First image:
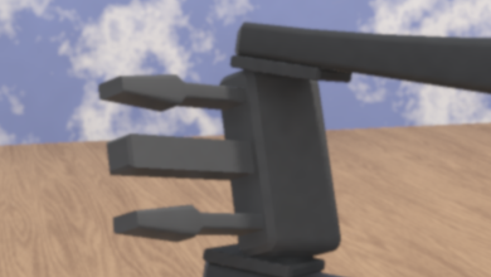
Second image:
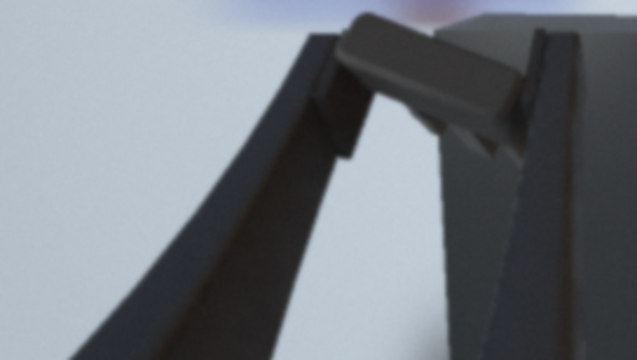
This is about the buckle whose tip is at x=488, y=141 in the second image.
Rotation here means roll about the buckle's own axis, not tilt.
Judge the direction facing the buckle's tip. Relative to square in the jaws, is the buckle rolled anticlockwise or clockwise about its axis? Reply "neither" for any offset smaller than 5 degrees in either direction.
anticlockwise

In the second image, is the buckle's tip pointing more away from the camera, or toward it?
away

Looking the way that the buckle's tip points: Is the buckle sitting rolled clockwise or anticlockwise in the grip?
clockwise
